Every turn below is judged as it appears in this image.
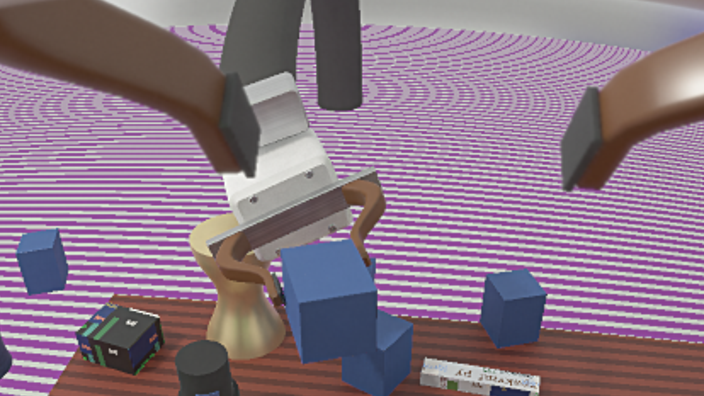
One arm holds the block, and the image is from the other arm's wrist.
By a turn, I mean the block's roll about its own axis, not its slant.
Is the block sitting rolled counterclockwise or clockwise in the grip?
clockwise
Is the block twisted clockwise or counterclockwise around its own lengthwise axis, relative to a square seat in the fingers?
clockwise
